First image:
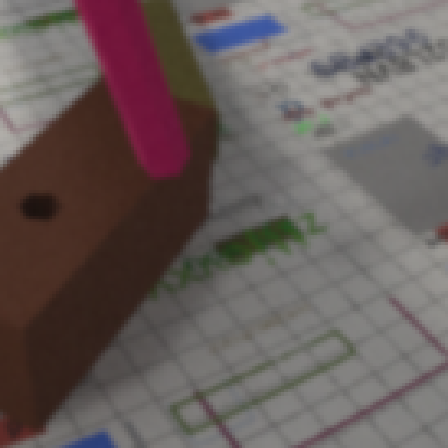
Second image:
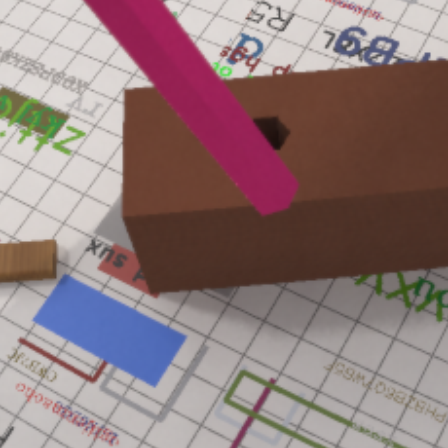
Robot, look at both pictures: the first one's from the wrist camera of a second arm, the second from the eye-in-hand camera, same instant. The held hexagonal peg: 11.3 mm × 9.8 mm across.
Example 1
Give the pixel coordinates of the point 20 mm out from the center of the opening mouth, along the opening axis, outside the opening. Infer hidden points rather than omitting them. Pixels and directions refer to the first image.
[34, 144]
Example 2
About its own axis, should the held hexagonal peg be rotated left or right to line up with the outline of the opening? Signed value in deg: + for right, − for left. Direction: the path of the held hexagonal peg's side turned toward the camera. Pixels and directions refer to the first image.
0
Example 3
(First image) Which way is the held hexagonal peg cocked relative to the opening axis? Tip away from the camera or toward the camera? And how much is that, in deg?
15° away
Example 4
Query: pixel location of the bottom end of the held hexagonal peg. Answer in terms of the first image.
[164, 158]
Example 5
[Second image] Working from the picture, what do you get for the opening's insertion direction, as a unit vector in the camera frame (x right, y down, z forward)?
[0.10, 0.55, 0.83]
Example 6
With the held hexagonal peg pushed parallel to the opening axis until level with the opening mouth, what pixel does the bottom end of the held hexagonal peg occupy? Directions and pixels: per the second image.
[280, 259]
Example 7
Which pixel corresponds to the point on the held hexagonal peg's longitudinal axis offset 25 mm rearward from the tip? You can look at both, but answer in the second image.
[219, 122]
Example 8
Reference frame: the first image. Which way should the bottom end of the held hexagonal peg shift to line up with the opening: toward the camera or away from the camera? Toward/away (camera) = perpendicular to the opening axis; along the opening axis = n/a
away
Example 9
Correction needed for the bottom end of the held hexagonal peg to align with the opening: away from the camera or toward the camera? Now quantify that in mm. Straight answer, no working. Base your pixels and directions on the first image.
18.8 mm away
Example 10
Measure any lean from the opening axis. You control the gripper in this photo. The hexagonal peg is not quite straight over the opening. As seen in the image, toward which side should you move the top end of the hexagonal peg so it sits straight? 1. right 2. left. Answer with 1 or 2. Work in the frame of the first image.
1
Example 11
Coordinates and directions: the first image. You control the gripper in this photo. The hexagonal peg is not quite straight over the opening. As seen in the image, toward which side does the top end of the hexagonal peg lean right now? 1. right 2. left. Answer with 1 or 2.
2
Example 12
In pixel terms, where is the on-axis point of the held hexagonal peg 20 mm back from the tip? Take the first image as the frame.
[144, 102]
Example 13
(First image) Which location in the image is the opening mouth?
[40, 205]
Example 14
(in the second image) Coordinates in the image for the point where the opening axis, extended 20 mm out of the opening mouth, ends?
[261, 84]
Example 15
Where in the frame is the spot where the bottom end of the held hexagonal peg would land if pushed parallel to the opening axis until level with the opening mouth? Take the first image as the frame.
[162, 252]
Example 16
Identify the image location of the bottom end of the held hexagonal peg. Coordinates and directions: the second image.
[273, 192]
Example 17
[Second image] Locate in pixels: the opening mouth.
[266, 133]
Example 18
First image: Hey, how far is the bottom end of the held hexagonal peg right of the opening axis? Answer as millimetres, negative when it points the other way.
30.0
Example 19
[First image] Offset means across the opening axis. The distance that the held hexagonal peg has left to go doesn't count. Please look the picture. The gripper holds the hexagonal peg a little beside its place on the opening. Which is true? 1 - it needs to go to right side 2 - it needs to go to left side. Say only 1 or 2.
2
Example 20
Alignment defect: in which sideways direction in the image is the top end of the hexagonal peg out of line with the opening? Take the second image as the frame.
Left
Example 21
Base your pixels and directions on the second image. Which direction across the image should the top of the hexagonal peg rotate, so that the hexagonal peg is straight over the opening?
Right
